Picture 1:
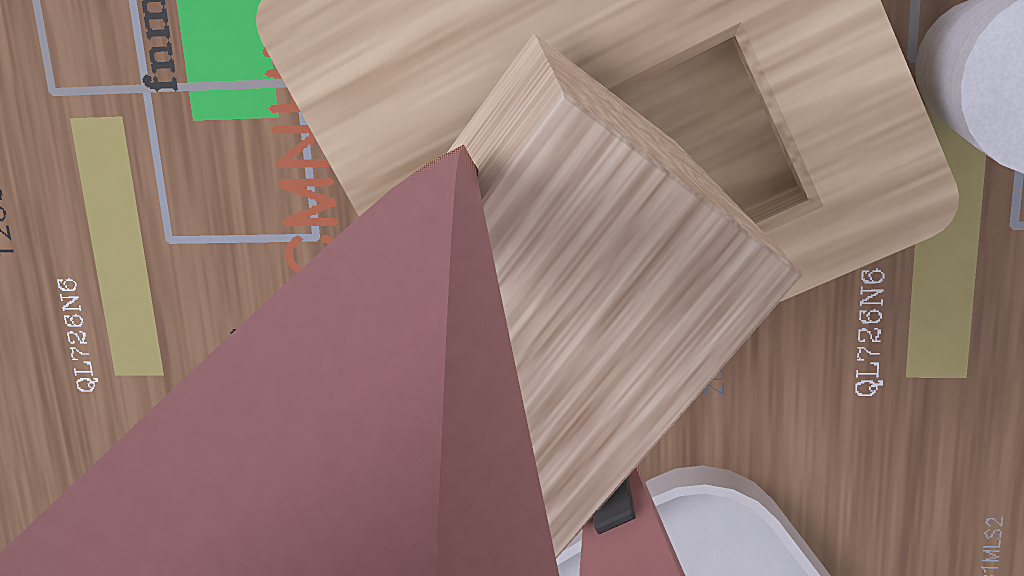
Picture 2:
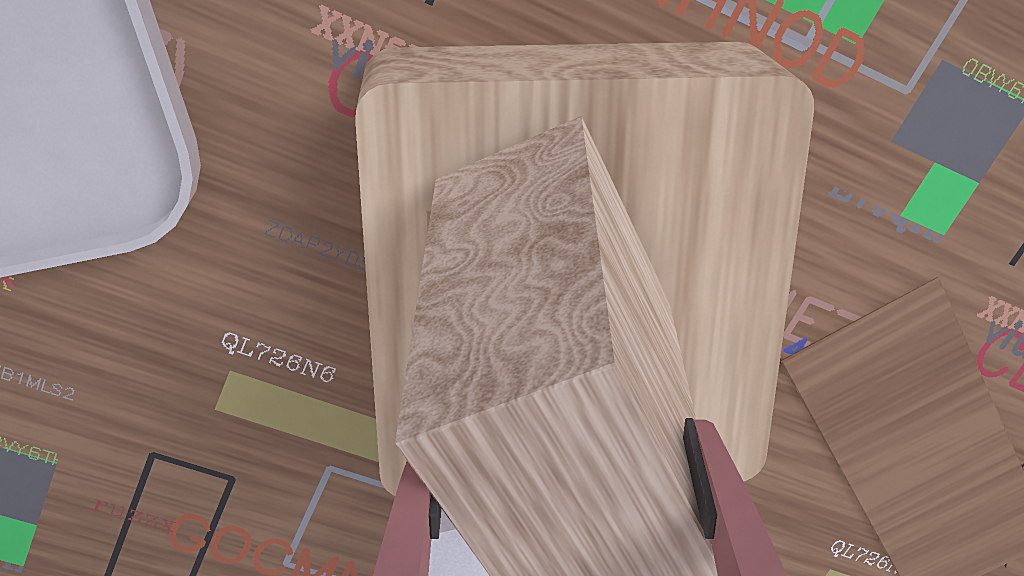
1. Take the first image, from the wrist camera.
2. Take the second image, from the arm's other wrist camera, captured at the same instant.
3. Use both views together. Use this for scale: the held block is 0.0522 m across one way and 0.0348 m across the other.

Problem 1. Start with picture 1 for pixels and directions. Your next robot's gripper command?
Tilt the held block's rear end 8° to the left, pivoting on its tip. Roll it 26° clockwise, as seen from its rear end. Shift the held block 25 mm to the right and 2 mm toward the top of the picture. Then guide it straight in.
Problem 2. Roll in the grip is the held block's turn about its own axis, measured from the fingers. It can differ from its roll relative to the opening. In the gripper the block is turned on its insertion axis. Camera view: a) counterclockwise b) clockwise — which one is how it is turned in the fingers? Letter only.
a
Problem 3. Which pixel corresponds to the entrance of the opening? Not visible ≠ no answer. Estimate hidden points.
(649, 179)
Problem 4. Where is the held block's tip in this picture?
(524, 194)
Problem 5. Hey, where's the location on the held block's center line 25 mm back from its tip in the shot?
(528, 226)
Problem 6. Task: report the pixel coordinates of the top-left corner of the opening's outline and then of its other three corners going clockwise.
(492, 158), (735, 36), (810, 201), (570, 309)
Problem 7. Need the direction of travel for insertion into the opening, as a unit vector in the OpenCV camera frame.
[0.13, -0.29, 0.95]
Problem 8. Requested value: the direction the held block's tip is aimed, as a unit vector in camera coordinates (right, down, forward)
[-0.02, -0.32, 0.95]
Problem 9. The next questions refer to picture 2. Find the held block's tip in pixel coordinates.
(556, 241)
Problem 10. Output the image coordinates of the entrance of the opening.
(513, 318)
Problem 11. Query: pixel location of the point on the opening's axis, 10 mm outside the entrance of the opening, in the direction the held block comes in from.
(516, 338)
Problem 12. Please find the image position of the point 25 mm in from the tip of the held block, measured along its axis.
(560, 302)
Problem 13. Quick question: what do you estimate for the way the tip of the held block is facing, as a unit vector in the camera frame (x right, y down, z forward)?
[0.01, -0.54, 0.84]
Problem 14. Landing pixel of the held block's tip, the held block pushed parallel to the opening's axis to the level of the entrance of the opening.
(553, 230)
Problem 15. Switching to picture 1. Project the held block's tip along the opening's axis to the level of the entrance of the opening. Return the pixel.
(528, 187)
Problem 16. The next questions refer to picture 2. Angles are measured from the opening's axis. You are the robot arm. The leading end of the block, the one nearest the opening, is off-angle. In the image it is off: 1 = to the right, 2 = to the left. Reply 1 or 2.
1
